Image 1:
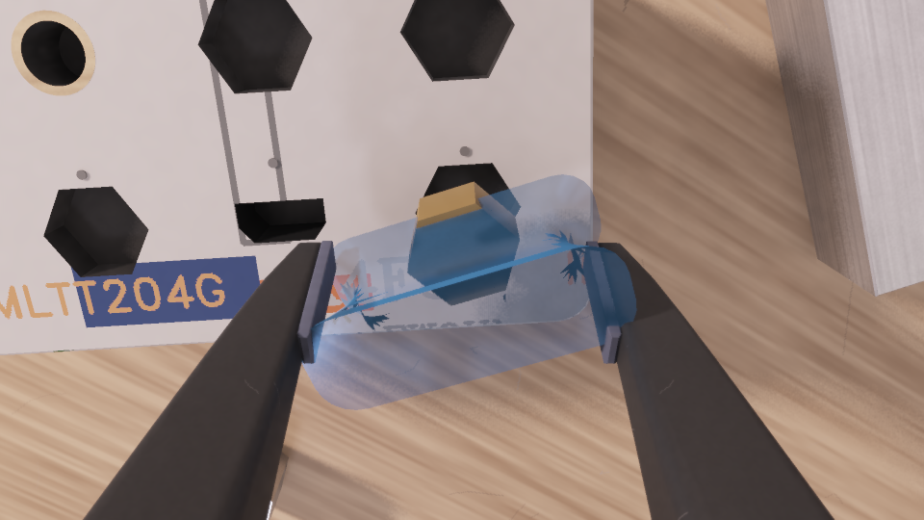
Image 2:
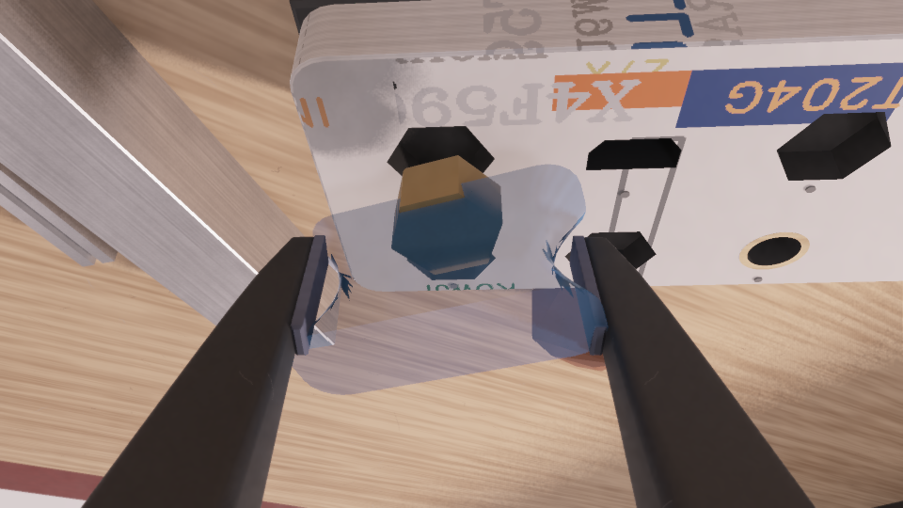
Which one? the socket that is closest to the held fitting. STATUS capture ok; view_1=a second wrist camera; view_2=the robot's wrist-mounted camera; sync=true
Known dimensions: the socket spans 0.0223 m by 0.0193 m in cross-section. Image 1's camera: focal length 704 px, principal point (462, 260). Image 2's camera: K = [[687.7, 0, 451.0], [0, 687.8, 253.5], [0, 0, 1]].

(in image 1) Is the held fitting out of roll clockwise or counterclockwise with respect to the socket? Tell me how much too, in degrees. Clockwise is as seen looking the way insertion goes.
counterclockwise, 15 deg
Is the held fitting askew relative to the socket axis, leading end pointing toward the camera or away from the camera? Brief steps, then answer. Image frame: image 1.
If it were straight, the held fitting would be seen about 17° from end-on
It's seen about 26° from end-on
Its tail end leans 26 - 17 = 9° away from the camera, so its leading end points toward the camera
So: toward
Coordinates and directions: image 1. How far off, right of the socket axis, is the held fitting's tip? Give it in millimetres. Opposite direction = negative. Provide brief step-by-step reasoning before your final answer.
Leading end at (461, 229), socket at (468, 209)
Gap along the axis ≈ 10.4 mm
Pushed straight in, it lands at (461, 215)
Its miss has a component of 7.2 px left
Scale that way ≈ 4.75 px/mm
Offset = 7.2 / 4.75 = 1.5 mm
So: -1.5
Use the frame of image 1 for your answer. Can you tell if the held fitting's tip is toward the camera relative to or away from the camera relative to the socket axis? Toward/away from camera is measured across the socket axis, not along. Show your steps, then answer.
Image 1: leading end at (461, 229), socket at (468, 209)
Image 2: leading end at (446, 196), socket at (440, 160)
Let g be the gap along the axis, d the offset away from image 1's camera, and s the offset to the right in image 1
s ≈ -1.5 mm
In image 1 it looks 3.8 mm out along the axis: 0.26 g + 0.97 d + 0.02 s = 3.8
In image 2 it looks 6.8 mm out along the axis: 0.74 g - 0.67 d + 0.07 s = 6.8
Solving: g = 10.4 mm, d = 1.2 mm
So: away
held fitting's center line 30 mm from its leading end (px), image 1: (465, 312)
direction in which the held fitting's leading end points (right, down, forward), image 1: [-0.02, -0.47, 0.88]
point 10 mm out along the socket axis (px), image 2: (439, 198)
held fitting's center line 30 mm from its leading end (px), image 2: (443, 316)
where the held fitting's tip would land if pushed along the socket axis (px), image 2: (447, 156)
